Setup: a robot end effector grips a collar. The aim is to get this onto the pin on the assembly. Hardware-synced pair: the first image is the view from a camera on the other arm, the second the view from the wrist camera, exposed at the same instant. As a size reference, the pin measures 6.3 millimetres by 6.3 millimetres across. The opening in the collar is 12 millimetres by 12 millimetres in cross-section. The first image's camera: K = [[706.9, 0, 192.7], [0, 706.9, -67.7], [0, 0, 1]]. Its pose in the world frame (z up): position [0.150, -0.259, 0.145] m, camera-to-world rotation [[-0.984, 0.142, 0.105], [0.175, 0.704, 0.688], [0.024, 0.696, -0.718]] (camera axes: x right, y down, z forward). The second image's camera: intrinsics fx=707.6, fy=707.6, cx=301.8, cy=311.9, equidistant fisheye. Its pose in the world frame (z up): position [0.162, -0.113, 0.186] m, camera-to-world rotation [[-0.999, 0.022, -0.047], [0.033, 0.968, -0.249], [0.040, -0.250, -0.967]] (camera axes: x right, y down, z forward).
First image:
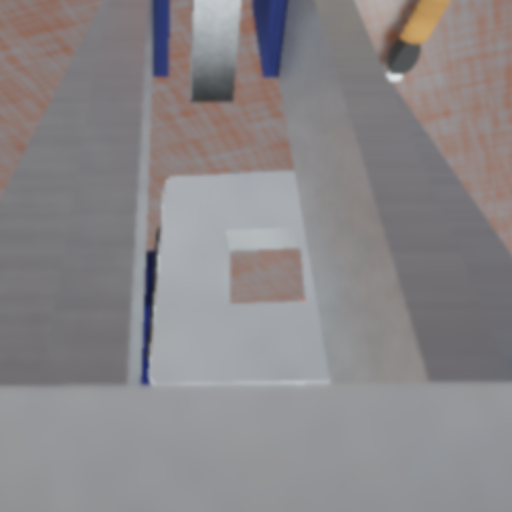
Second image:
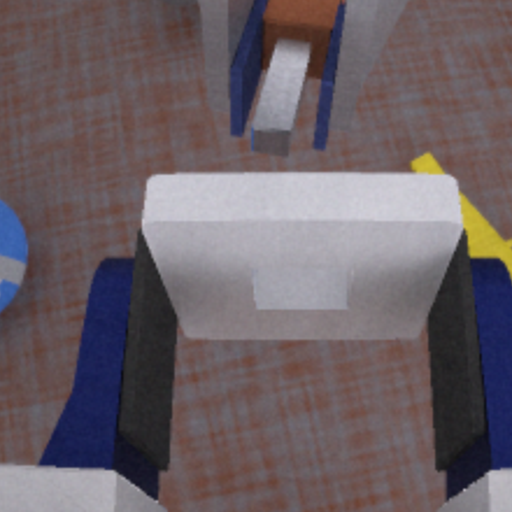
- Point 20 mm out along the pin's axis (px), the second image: (243, 241)
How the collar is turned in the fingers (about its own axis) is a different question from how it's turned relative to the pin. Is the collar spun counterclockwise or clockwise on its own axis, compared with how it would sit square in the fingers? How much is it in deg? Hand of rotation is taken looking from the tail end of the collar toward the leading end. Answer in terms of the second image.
0°
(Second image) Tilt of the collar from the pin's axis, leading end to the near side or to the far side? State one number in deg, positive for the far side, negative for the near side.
-6
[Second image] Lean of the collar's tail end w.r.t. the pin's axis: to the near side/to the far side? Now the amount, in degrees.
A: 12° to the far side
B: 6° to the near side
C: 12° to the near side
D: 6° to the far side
D
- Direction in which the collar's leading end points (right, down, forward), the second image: [0.00, -0.92, 0.39]
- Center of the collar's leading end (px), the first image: (263, 264)
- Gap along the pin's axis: 26 mm
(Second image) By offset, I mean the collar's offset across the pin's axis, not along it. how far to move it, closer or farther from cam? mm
farther, 11 mm
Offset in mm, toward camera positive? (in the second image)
11 mm
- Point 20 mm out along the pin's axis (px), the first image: (206, 183)
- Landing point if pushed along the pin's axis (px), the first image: (277, 141)
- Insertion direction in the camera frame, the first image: [0.03, -0.88, -0.48]
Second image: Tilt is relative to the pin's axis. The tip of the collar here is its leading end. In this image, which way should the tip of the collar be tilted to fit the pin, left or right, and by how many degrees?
Right, 10 degrees
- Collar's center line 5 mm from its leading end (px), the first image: (266, 280)
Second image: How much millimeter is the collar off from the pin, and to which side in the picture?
8 mm to the right
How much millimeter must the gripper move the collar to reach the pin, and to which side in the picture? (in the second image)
8 mm to the left
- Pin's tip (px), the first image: (210, 90)
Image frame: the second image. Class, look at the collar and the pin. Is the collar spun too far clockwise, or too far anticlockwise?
anticlockwise
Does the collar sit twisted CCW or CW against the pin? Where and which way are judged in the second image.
It sits twisted 4° CCW.
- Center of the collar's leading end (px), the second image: (302, 246)
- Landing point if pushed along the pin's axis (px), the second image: (330, 107)
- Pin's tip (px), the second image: (269, 143)
